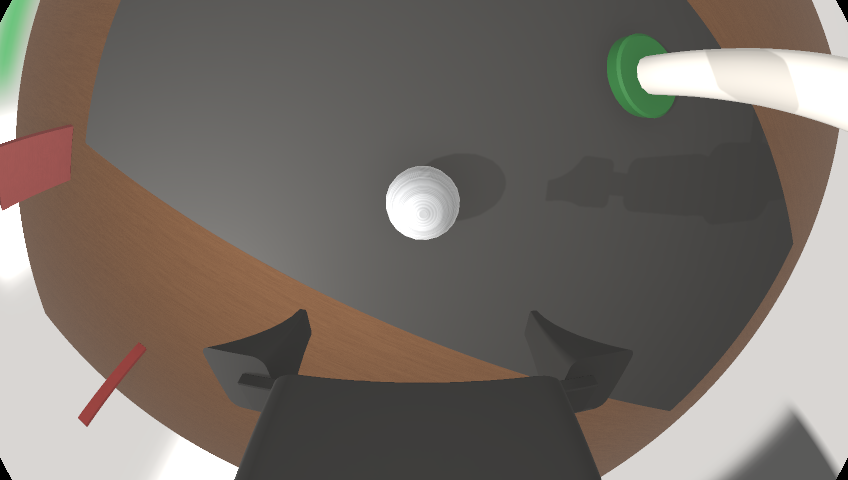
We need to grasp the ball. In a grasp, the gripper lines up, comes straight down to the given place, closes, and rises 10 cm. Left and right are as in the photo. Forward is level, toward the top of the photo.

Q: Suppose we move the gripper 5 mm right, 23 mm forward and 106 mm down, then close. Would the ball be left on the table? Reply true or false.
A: true

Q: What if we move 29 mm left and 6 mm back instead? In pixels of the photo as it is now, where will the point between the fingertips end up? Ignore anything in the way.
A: (360, 334)

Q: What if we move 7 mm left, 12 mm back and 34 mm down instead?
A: (407, 304)

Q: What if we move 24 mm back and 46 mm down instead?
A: (418, 309)

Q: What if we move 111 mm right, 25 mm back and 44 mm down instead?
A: (576, 304)

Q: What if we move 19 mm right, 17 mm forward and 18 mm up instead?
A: (466, 320)

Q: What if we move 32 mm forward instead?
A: (417, 267)

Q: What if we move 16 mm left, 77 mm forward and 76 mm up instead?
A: (285, 241)

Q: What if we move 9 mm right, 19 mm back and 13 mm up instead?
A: (437, 373)
